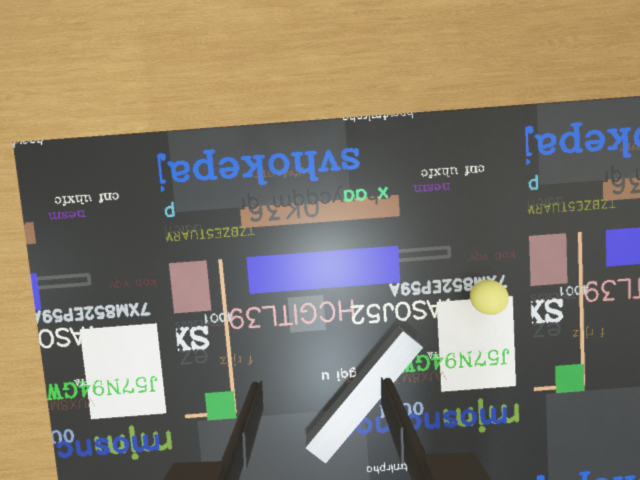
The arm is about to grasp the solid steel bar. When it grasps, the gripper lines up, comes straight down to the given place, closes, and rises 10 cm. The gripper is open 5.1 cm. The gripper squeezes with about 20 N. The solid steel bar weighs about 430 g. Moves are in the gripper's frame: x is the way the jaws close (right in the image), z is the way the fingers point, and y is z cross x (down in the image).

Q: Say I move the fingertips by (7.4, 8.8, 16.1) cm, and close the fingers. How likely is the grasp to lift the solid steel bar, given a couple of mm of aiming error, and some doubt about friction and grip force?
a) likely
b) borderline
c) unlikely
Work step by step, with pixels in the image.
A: Open fingertips: (373, 392) and (428, 390)
Their height above the table: 0.8 cm
Way in: a finger hits the solid steel bar at (374, 403).
Answer: c

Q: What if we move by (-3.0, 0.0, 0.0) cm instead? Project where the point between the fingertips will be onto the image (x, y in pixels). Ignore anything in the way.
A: (252, 395)

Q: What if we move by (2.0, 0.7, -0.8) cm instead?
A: (371, 419)

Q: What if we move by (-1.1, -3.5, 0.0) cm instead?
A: (293, 313)

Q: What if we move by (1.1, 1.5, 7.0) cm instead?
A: (337, 357)
